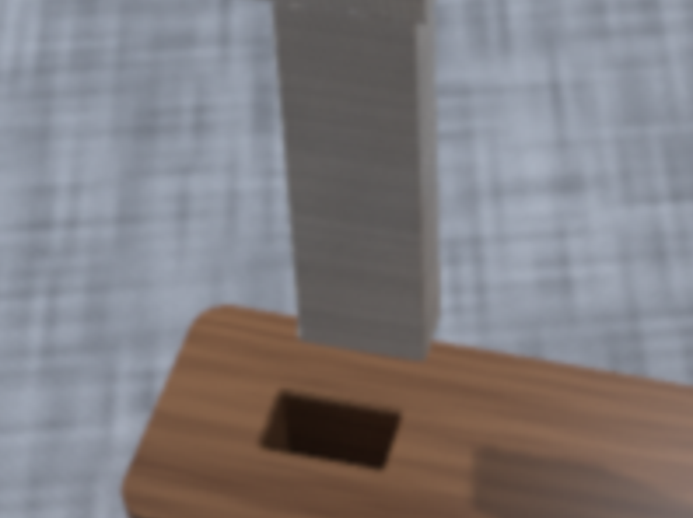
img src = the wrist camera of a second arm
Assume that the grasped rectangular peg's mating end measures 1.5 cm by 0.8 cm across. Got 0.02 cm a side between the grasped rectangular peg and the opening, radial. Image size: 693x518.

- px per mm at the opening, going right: 8.5
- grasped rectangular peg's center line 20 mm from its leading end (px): (364, 205)
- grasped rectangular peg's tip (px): (370, 330)
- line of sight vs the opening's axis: 35 degrees
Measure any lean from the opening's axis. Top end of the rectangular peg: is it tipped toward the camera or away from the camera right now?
away
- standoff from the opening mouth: 16 mm
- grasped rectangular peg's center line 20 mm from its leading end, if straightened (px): (358, 218)
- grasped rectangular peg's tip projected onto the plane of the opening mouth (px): (379, 411)
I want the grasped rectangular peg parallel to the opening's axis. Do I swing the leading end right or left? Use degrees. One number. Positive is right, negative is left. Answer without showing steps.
+2
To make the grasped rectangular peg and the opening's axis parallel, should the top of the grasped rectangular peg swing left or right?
left
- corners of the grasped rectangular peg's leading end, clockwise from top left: (321, 300), (436, 319), (421, 361), (304, 342)
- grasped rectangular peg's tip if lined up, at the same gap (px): (321, 348)
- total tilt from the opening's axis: 6 degrees
